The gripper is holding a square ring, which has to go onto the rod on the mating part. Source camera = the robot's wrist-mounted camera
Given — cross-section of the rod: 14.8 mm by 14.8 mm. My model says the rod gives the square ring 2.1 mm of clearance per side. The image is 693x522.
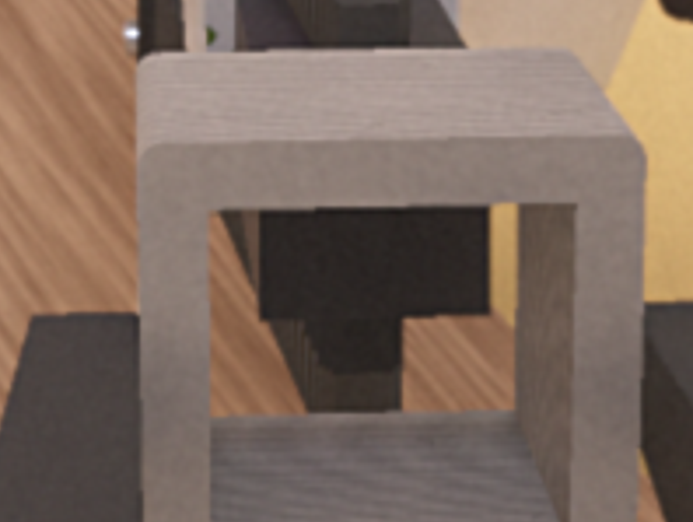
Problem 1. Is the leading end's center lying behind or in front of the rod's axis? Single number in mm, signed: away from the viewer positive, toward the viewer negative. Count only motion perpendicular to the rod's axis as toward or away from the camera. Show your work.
Leading end at (357, 262), rod at (375, 207)
Gap along the axis ≈ 8.8 mm
Pushed straight on, it lands at (344, 218)
Its miss has a component of 1.7 px away from the viewer
Scale that way ≈ 15.16 px/mm
Offset = 1.7 / 15.16 = 0.1 mm
Answer: 0.1

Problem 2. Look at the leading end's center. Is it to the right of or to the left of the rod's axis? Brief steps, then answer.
Leading end at (357, 262), rod at (375, 207)
Gap along the axis ≈ 8.8 mm
Pushed straight on, it lands at (344, 218)
Its miss has a component of 33.1 px to the left
Scale that way ≈ 15.79 px/mm
Offset = 33.1 / 15.79 = 2.1 mm
Answer: left

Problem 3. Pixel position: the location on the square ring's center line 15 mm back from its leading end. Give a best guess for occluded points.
(384, 353)

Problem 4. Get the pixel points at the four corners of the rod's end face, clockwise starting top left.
(258, 95), (493, 91), (491, 316), (259, 321)

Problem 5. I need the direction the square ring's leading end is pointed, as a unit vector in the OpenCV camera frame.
[-0.04, -0.19, 0.98]
